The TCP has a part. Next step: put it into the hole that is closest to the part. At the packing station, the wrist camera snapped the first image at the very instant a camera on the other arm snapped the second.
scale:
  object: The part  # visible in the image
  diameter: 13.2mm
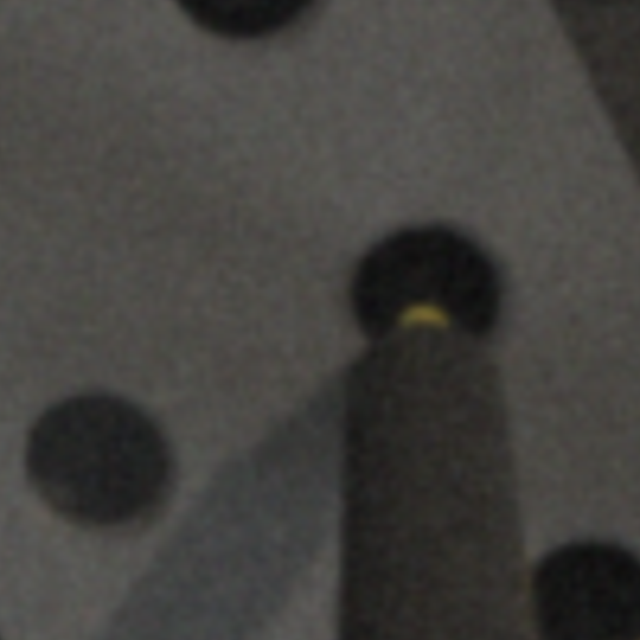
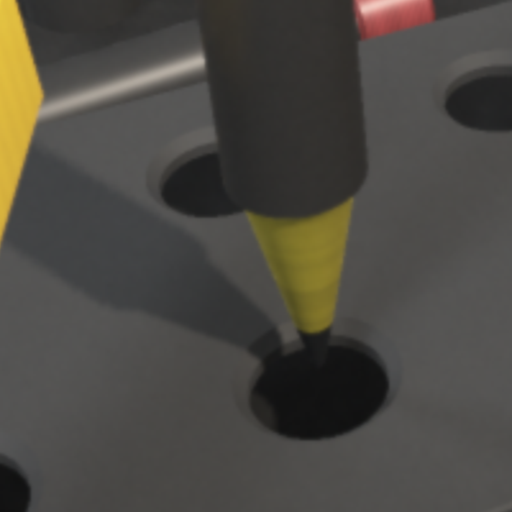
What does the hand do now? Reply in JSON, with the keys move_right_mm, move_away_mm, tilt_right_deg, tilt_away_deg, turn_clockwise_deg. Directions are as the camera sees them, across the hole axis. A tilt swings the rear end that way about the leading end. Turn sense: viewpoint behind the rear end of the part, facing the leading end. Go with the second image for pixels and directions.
{"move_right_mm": -0.2, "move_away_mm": -0.4, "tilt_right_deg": 0, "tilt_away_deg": 0, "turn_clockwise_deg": 0}
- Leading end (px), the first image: (420, 306)
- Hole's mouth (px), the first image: (425, 302)
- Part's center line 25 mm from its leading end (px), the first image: (425, 397)
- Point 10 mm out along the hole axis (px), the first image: (426, 336)
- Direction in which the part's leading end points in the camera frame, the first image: [0.00, -0.48, 0.88]
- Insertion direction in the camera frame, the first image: [0.00, -0.49, 0.87]
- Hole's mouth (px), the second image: (317, 375)
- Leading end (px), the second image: (318, 362)
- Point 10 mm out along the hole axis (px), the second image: (308, 302)
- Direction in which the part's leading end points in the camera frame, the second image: [0.01, 0.82, 0.57]
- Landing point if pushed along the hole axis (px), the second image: (319, 372)
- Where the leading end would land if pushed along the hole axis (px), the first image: (420, 301)
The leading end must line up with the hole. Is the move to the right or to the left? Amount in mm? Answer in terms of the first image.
0 mm
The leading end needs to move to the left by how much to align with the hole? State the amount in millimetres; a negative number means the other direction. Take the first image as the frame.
0
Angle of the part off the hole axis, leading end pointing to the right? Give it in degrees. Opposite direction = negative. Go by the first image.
0
